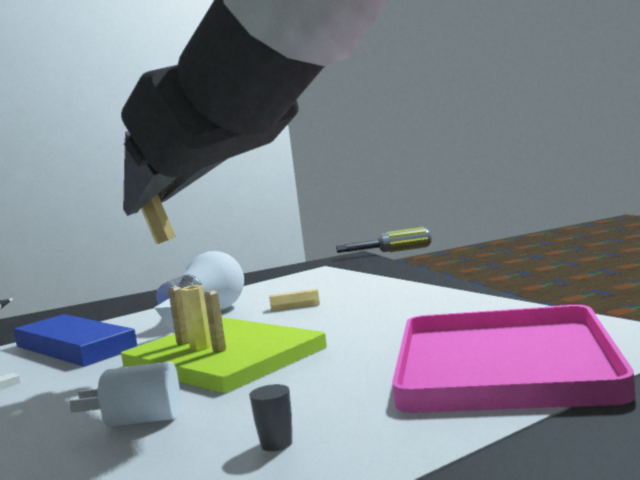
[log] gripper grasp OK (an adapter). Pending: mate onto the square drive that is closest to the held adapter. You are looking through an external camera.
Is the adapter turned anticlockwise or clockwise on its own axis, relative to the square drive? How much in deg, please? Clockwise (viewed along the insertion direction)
20° clockwise
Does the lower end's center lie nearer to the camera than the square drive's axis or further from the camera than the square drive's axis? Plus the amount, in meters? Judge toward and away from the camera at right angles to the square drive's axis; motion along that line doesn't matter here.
Hard to tell from this view: somewhere between 0.011 m nearer and 0.004 m further. I'd look again from closer, or from another side.
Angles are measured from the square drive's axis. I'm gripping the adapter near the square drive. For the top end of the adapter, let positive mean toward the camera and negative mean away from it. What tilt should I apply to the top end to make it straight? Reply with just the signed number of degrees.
5
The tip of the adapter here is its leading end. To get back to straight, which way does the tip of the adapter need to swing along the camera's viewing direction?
Away from the camera
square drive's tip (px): (174, 287)
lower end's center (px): (166, 240)
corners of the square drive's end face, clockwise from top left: (168, 288), (175, 286), (180, 286), (173, 288)
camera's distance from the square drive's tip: 46.2 cm
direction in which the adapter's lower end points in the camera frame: [0.37, 0.92, 0.12]
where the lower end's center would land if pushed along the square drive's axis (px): (173, 288)
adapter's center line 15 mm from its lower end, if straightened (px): (162, 217)
